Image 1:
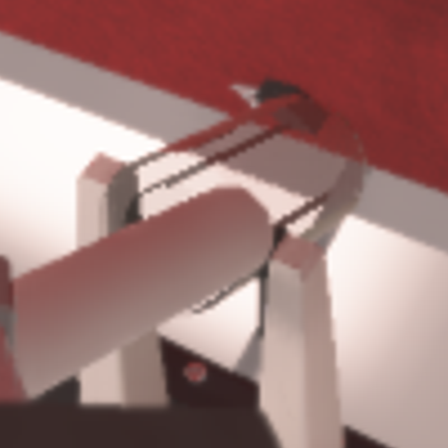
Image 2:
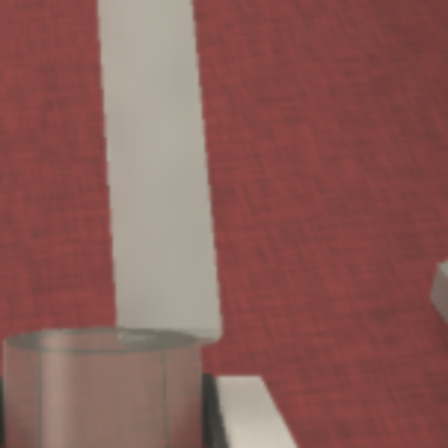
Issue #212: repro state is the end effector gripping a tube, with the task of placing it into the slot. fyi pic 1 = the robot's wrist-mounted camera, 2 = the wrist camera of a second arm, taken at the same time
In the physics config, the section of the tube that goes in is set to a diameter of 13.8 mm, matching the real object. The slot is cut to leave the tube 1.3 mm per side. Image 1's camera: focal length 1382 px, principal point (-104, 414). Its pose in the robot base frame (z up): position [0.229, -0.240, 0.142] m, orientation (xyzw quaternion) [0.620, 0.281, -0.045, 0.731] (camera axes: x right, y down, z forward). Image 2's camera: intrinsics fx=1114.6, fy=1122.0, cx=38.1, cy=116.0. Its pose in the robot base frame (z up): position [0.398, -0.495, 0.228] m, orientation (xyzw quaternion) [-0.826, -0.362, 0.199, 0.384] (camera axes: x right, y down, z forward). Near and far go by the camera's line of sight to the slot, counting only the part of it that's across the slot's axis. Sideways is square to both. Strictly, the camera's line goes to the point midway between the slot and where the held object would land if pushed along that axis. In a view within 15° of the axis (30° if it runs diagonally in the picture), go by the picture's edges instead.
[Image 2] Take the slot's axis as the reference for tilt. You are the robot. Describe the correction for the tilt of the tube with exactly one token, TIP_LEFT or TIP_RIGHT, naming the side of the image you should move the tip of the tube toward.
TIP_LEFT
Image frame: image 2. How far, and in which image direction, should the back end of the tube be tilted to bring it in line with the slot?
2° to the right
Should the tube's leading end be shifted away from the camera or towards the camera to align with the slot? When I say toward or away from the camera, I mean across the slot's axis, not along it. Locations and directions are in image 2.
Towards
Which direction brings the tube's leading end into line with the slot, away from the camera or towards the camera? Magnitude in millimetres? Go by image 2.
Towards, 5.3 mm
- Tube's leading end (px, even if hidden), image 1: (233, 229)
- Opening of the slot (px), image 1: (170, 235)
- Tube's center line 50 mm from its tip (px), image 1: (43, 326)
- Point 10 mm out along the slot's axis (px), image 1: (139, 252)
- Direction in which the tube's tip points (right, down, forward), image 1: [0.63, -0.33, 0.70]
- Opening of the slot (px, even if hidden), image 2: (100, 341)
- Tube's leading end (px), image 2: (170, 343)
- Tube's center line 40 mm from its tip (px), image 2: (149, 63)
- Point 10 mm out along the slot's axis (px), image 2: (99, 265)
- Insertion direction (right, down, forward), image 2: [0.00, 0.95, -0.32]
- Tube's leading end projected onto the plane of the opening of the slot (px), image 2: (170, 346)
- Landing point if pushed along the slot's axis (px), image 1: (234, 229)
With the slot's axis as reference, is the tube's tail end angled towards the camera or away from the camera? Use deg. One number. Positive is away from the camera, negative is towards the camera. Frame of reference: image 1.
1
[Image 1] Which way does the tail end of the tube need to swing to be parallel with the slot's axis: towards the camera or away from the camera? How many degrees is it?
Towards, 1 degree
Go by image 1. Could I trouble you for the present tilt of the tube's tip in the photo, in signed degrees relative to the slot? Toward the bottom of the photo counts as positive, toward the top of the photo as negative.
+2°
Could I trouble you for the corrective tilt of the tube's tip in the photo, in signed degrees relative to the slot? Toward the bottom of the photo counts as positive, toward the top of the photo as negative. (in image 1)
-2°
